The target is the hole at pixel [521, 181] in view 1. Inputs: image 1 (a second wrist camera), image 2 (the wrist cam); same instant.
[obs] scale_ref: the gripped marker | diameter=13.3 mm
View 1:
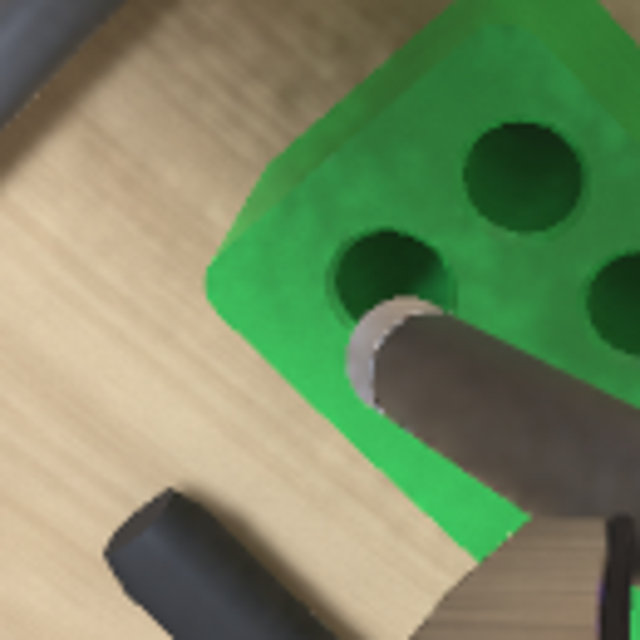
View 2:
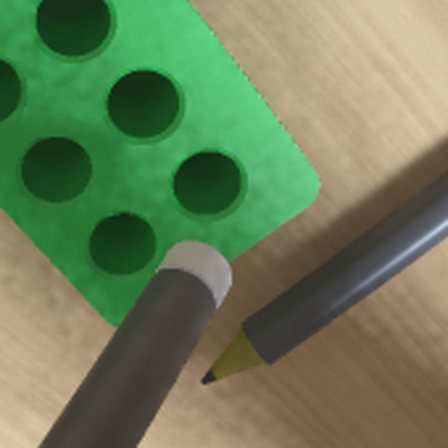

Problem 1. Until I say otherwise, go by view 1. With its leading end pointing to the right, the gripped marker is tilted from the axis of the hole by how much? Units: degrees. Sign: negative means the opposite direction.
-23
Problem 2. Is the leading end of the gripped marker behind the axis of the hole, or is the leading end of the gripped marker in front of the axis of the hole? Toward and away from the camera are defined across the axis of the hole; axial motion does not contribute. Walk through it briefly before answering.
View 1: leading end at (400, 355), hole at (521, 181)
View 2: leading end at (200, 266), hole at (123, 247)
Let g be the gap along the axis, d the offset away from view 1's camera, and s the offset to the right in view 1
s ≈ -7.7 mm
In view 1 it looks 22.2 mm out along the axis: 0.4 g + 0.92 d + 0.04 s = 22.2
In view 2 it looks 6.8 mm out along the axis: 0.46 g - 0.74 d - 0.49 s = 6.8
Solving: g = 27.0 mm, d = 12.7 mm
Final answer: Behind
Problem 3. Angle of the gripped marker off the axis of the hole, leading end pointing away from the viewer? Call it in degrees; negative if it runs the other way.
24
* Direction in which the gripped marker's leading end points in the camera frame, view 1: [-0.49, -0.10, 0.87]
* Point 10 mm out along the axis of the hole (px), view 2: (128, 269)
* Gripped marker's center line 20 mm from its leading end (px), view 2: (159, 333)
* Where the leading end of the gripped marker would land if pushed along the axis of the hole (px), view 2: (179, 207)
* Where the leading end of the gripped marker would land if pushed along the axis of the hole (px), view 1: (434, 252)
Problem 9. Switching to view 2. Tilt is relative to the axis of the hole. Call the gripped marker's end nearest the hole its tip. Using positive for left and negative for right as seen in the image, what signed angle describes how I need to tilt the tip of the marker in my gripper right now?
32°
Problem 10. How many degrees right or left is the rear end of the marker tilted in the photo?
32° left.
